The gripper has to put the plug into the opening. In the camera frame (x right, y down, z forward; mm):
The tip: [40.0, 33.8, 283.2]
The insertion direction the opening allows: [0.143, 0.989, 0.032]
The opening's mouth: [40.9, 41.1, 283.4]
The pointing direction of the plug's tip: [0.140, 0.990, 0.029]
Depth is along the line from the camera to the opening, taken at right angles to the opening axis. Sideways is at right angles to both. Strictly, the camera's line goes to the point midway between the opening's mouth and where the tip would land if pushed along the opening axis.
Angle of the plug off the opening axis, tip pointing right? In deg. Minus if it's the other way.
0

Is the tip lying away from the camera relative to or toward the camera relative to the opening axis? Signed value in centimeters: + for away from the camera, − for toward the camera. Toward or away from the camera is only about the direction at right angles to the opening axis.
0.00

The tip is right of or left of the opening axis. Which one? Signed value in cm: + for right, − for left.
+0.01

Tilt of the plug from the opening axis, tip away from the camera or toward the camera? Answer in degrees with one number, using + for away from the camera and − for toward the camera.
0
